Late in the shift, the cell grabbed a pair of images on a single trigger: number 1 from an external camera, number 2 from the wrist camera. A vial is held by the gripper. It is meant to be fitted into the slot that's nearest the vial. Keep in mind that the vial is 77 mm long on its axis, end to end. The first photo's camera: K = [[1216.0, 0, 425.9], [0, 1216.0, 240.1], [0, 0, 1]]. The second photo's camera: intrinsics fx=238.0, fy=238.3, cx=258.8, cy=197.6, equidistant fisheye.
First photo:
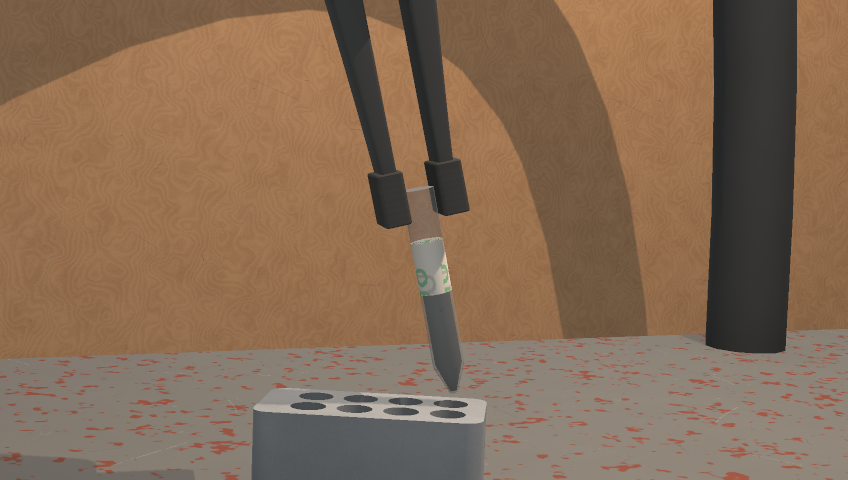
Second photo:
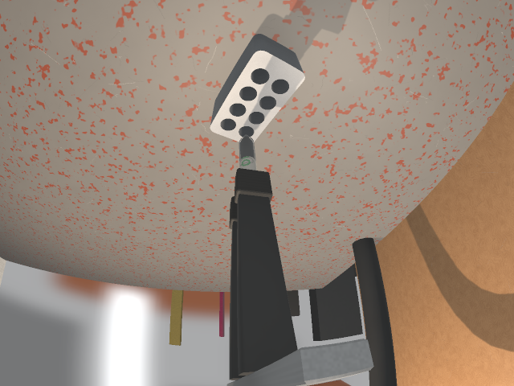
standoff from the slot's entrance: 4.4 mm
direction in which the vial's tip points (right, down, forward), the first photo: [0.17, 0.97, 0.14]
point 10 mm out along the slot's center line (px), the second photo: (246, 139)
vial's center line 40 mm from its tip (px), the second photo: (247, 164)
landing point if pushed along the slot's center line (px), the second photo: (246, 132)
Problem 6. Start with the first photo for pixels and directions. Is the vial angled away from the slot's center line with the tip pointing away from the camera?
yes
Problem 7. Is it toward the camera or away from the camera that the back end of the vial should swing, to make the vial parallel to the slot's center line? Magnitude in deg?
away, 4°
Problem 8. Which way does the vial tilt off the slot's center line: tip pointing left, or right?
right
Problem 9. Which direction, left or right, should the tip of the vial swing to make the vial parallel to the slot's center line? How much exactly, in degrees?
left, 12°
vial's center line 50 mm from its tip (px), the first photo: (430, 261)
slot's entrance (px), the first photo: (450, 403)
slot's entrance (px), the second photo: (246, 131)
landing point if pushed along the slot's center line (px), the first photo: (453, 403)
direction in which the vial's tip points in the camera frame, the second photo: [-0.07, -0.70, 0.71]
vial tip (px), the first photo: (453, 392)
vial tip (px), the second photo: (246, 136)
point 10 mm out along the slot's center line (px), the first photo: (451, 377)
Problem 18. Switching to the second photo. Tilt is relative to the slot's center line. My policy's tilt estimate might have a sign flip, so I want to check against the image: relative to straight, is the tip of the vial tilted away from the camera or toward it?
The tip is tilted away from the camera.
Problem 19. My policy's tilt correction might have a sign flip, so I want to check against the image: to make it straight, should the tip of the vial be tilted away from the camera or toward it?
The tip should be tilted toward the camera.
